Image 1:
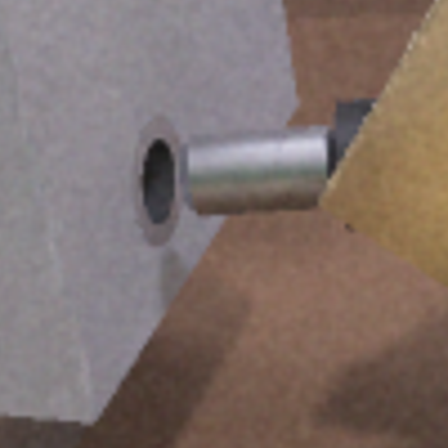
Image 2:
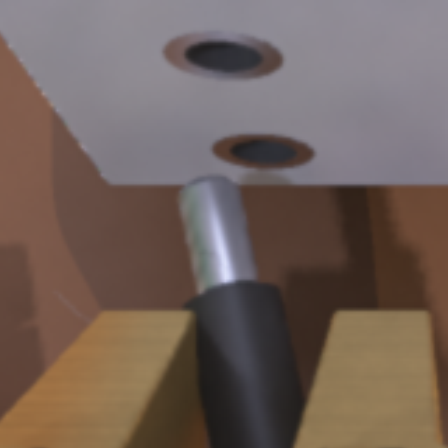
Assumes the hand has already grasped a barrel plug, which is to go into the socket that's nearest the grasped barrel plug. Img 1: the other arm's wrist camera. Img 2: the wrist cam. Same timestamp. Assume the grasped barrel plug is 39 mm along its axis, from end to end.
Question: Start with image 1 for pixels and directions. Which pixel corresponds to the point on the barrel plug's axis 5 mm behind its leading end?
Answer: (256, 171)
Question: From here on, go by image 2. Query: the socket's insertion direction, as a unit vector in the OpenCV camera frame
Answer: [0.00, -0.97, 0.24]
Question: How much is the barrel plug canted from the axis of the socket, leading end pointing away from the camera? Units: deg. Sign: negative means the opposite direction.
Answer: 3
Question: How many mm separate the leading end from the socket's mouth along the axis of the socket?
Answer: 4 mm
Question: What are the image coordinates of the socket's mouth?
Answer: (263, 151)
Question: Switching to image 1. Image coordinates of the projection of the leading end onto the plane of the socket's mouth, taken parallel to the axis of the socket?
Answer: (127, 172)
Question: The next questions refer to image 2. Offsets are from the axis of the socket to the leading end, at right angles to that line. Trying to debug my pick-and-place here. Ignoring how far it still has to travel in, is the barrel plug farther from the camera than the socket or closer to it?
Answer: Closer
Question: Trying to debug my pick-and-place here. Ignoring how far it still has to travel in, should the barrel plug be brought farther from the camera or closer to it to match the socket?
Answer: Farther
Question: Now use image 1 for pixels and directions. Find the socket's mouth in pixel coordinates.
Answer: (158, 181)
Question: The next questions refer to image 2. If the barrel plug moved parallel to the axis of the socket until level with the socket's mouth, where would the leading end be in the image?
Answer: (208, 139)
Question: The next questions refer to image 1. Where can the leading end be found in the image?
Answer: (184, 176)
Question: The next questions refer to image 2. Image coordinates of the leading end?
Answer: (206, 183)
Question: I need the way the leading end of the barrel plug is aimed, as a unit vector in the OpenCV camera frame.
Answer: [-0.24, -0.94, 0.24]
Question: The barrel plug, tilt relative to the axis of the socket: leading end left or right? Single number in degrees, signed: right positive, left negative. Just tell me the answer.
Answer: -14
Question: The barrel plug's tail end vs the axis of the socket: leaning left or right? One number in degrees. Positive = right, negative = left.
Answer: 14
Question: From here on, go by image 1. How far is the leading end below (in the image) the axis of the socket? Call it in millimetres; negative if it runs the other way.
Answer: 0
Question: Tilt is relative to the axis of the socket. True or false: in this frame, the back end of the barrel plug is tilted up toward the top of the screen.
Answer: True
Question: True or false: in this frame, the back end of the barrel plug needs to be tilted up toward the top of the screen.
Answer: False
